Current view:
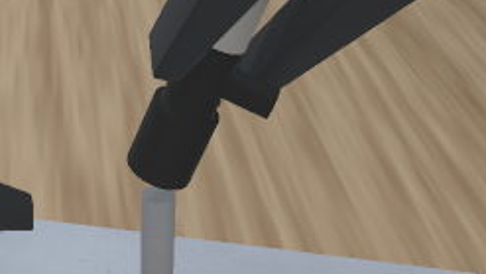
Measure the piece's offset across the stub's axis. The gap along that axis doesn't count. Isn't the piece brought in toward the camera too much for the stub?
No
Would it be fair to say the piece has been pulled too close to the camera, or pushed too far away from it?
pushed
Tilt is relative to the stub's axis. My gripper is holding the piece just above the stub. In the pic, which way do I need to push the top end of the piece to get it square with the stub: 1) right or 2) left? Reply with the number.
2
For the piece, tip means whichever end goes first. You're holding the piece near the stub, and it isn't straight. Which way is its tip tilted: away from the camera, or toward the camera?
away
